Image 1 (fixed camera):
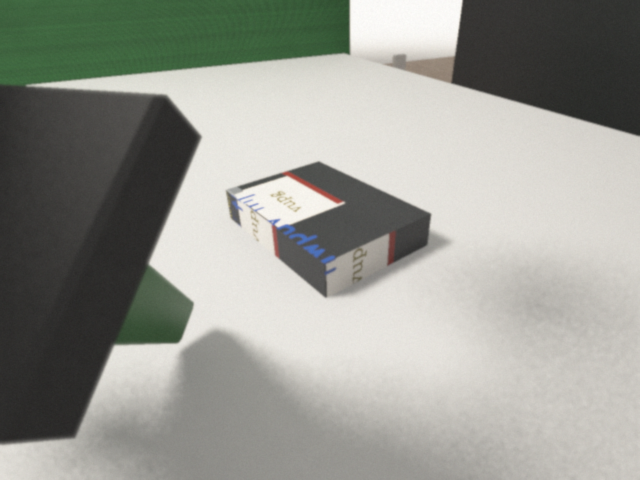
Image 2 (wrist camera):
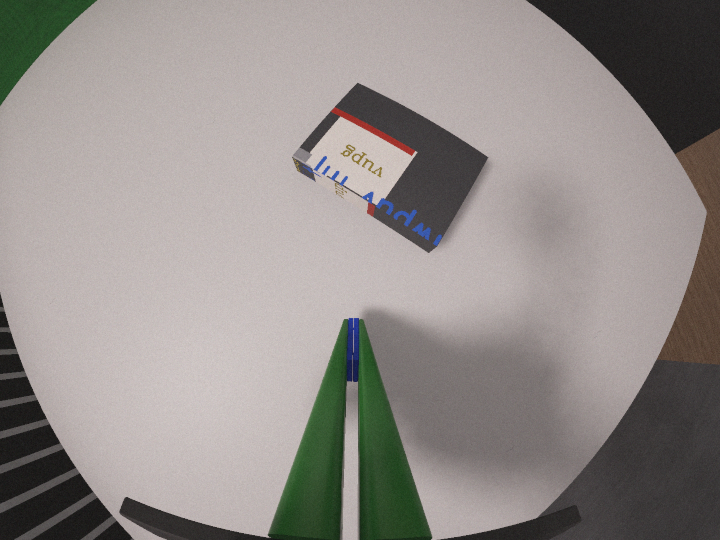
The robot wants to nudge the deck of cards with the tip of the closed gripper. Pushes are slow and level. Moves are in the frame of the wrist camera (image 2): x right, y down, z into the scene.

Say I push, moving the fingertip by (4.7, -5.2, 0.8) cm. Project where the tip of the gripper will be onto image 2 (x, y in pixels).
(449, 218)

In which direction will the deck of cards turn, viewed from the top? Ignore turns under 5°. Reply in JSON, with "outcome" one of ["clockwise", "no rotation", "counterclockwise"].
{"outcome": "counterclockwise"}
